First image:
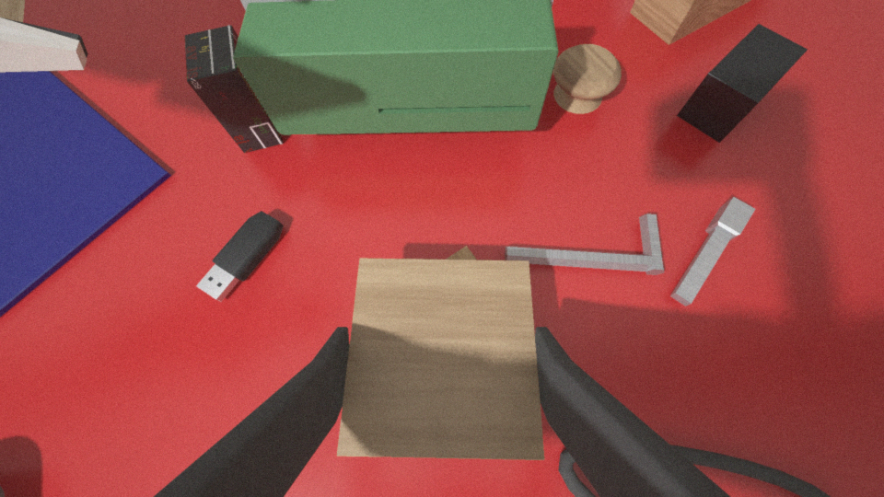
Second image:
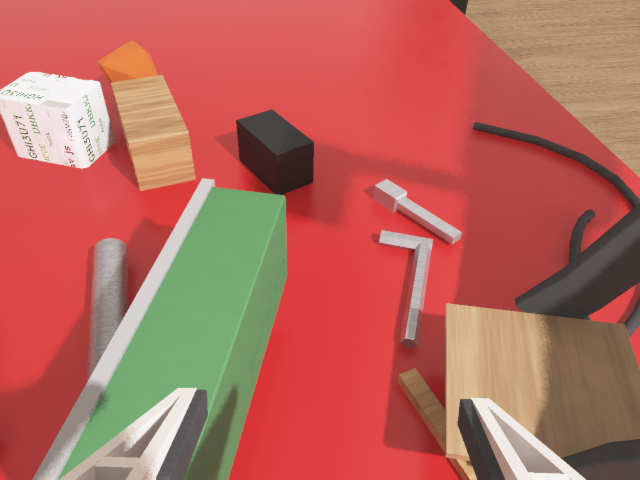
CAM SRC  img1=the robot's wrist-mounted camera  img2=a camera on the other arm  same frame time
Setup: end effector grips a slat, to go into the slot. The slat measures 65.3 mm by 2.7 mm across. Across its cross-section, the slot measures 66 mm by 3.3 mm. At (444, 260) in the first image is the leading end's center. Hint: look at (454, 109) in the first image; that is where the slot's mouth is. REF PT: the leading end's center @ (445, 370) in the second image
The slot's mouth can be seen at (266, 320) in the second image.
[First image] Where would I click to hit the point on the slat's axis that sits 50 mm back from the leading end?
(441, 396)

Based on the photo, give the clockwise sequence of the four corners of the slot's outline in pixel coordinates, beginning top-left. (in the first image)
(378, 108), (531, 105), (529, 110), (379, 113)

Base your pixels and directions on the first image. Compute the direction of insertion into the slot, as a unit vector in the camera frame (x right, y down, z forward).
[0.00, -0.92, 0.39]

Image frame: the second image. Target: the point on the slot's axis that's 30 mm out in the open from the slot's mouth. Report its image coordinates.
(346, 331)

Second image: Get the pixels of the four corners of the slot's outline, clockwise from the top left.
(284, 256), (284, 262), (242, 400), (241, 394)

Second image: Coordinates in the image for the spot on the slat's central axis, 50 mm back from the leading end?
(591, 390)

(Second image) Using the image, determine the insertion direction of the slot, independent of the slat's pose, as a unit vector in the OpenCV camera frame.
[-0.99, -0.12, 0.10]

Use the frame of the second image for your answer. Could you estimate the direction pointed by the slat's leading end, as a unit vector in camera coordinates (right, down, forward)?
[-0.98, -0.10, 0.14]

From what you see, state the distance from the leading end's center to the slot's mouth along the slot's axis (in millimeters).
67.1 mm

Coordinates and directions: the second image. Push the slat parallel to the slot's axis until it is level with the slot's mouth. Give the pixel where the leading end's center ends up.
(263, 343)

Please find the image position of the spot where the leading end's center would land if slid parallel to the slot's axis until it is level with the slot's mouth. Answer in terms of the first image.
(443, 122)

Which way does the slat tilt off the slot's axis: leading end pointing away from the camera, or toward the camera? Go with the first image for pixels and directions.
Away

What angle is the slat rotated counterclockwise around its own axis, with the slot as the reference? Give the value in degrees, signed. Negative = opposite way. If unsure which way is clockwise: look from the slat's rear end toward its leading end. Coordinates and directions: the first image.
-2

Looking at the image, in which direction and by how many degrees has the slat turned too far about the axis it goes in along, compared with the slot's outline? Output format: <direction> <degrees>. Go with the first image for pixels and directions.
clockwise 2

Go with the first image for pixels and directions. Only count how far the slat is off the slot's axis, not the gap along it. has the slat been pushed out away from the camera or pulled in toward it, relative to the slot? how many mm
pushed out away from the camera, 8.2 mm

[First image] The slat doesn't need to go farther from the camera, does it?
No, it doesn't.
